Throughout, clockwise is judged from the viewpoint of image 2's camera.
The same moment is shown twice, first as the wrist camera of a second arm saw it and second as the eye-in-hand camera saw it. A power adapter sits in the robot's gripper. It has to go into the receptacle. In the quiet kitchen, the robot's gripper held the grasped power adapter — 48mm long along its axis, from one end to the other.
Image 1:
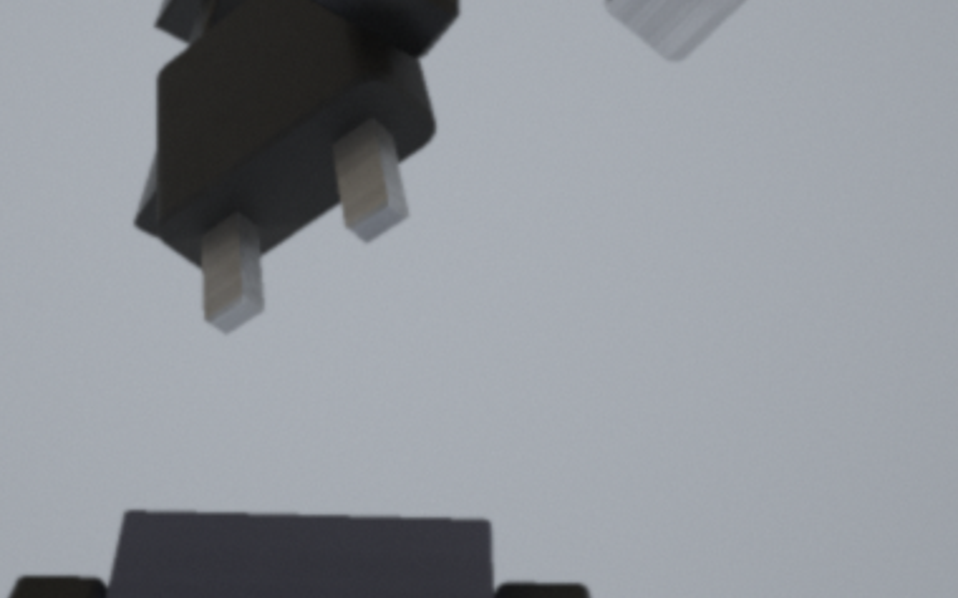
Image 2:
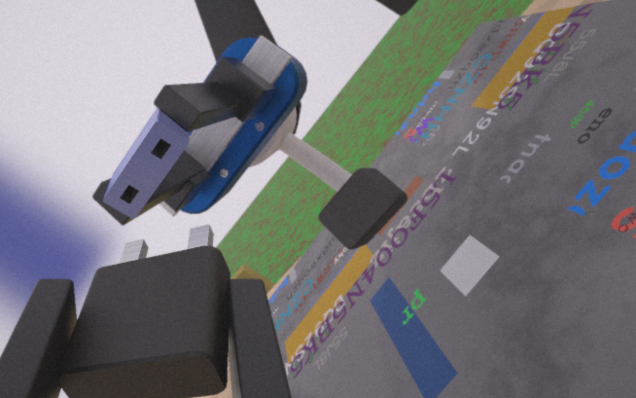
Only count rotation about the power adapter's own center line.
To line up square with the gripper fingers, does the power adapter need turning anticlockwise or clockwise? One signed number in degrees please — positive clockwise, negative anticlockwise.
20

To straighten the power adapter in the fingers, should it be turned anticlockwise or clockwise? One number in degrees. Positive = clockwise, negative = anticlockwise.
20
